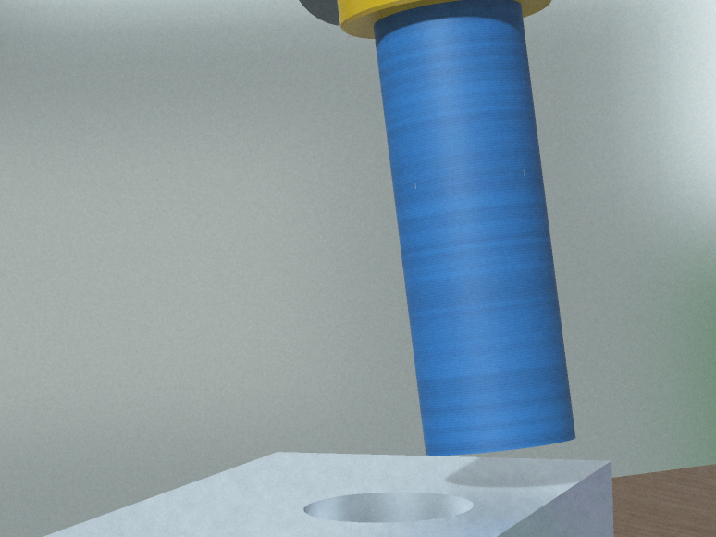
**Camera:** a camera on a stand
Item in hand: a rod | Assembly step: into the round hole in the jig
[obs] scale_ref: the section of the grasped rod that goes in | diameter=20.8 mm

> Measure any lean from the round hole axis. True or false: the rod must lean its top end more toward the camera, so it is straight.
True

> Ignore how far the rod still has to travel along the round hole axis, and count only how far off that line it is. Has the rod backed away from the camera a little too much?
Yes

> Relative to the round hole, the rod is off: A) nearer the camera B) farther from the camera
B

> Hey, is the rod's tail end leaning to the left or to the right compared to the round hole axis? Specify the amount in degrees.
left, 5°

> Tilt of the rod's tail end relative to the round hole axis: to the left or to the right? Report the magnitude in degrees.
left, 5°

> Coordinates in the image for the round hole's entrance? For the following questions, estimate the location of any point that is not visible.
(388, 506)

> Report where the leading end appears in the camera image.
(500, 445)

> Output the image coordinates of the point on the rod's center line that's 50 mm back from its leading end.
(456, 90)

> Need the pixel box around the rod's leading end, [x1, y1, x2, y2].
[426, 436, 575, 455]

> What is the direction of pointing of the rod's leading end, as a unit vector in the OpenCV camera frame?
[0.12, 0.99, -0.04]

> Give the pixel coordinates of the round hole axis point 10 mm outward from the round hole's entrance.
(385, 431)

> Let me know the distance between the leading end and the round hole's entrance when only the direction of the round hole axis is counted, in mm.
5.7 mm

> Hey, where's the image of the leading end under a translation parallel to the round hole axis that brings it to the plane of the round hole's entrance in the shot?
(501, 486)

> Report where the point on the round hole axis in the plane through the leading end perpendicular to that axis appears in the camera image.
(386, 463)
